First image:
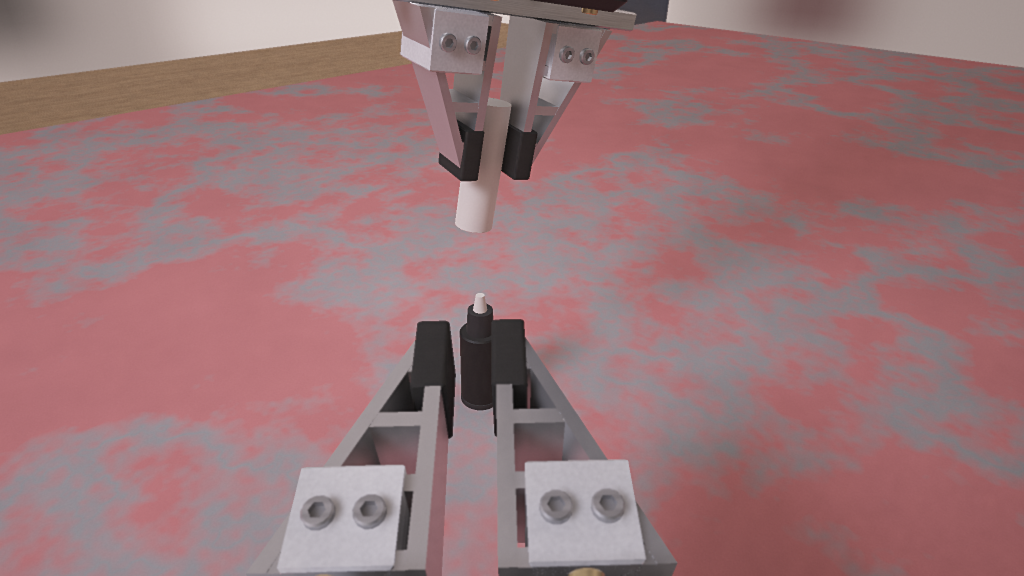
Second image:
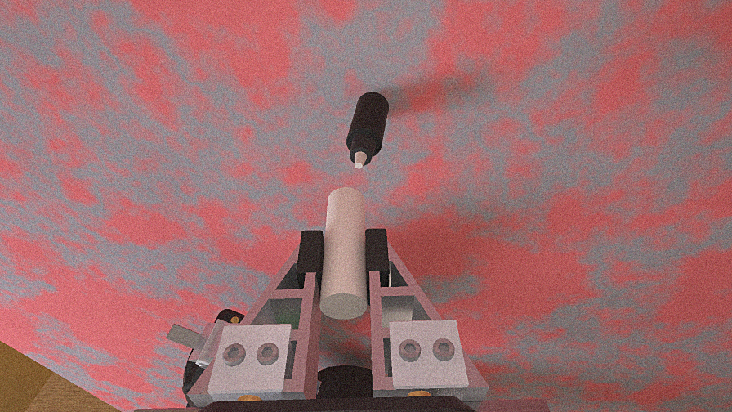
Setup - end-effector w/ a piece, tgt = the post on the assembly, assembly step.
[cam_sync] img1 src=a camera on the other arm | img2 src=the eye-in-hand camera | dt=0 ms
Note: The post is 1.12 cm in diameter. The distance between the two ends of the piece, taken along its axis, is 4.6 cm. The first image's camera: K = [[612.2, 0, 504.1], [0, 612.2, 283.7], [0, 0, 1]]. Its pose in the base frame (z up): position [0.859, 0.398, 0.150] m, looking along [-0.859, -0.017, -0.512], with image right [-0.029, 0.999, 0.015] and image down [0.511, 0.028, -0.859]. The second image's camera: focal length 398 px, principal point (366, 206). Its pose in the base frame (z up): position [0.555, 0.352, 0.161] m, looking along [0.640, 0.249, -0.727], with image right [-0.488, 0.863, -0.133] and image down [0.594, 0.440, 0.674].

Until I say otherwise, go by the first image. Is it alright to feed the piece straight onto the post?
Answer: No. Tilt the piece's tail end 8° left and 3° toward the camera, pivoting on its leading end. Move the piece 0.2 cm right and 0.4 cm toward the camera. Then guide it straight on.
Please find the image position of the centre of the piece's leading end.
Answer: (473, 225)
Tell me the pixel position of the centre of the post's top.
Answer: (480, 295)
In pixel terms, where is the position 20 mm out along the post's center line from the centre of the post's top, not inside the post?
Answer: (479, 249)
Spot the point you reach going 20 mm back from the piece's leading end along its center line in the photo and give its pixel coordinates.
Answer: (480, 174)
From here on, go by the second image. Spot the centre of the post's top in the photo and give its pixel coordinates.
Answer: (358, 165)
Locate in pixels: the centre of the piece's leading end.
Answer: (346, 200)
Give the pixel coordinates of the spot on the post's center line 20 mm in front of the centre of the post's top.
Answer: (351, 196)
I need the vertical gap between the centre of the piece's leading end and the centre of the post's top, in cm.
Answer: 2.8 cm
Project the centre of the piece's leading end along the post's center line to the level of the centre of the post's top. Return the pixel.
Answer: (357, 157)
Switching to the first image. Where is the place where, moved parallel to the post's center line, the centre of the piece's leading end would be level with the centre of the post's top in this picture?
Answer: (474, 290)
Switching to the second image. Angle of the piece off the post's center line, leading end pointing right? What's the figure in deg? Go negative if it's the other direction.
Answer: -9
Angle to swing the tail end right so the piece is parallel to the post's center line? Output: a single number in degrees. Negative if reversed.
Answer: -9
